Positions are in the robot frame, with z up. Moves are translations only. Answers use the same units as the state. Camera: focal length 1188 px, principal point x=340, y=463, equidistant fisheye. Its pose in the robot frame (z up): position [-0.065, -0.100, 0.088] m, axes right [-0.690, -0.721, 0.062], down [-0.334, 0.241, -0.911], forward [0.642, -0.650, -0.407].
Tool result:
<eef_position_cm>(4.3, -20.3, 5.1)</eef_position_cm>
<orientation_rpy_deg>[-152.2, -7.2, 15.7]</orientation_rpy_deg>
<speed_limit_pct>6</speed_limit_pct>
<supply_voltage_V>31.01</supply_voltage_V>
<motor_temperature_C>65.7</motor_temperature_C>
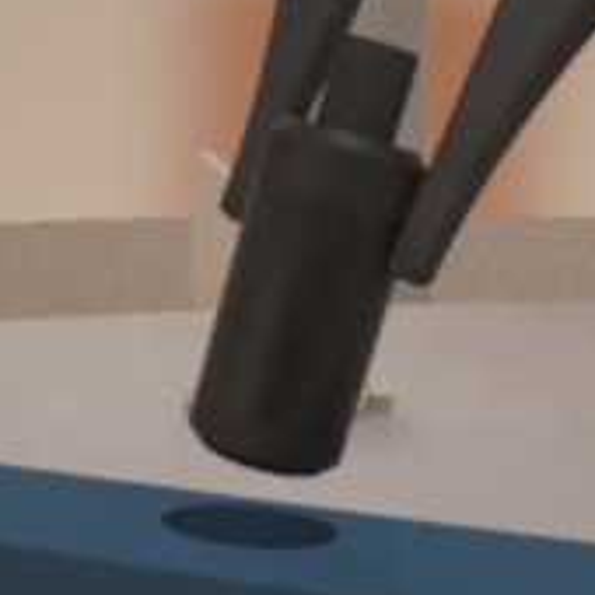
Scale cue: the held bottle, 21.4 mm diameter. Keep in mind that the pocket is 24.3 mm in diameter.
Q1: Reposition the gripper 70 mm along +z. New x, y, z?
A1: (4.3, -20.3, 12.1)
